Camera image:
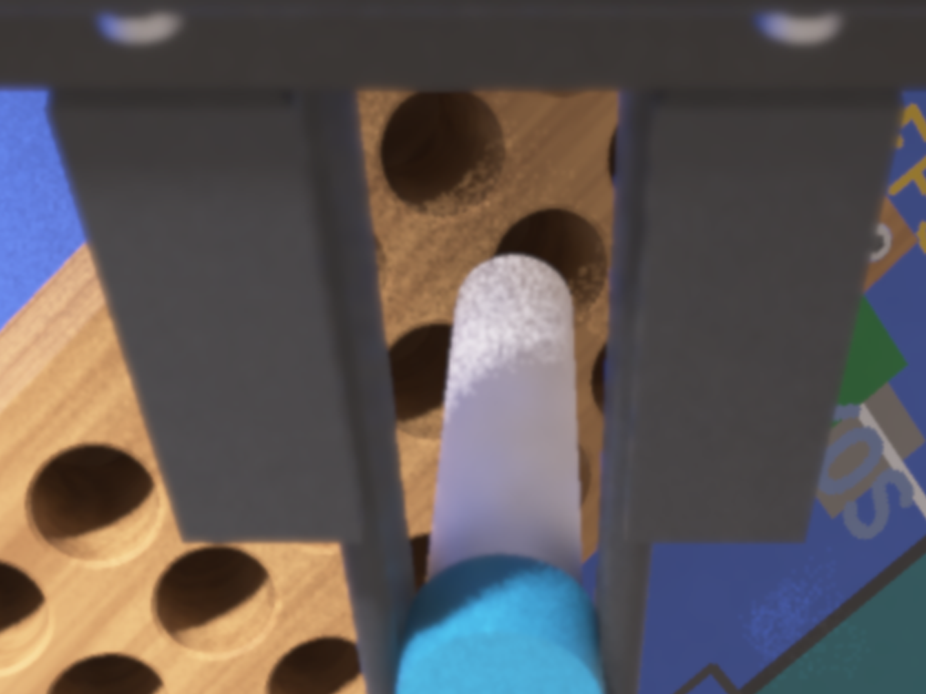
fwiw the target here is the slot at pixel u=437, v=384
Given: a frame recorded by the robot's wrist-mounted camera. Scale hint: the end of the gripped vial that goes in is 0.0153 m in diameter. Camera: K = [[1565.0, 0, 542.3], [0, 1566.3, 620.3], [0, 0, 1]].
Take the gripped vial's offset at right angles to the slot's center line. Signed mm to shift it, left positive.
9.2 mm
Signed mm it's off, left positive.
-9.2 mm
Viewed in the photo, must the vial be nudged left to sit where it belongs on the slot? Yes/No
Yes
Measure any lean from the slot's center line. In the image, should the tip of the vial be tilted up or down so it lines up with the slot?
down
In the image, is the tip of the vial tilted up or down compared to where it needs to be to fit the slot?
up
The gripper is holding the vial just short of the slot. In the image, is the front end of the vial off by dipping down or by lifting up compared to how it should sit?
up
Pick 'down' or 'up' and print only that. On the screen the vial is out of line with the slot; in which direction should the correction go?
down
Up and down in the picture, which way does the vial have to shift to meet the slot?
Down
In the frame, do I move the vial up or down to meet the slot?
down
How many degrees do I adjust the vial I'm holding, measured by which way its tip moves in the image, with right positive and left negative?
-16.5°
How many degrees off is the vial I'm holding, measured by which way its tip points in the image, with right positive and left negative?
16.5°
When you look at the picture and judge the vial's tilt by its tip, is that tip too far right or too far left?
The tip is too far right.
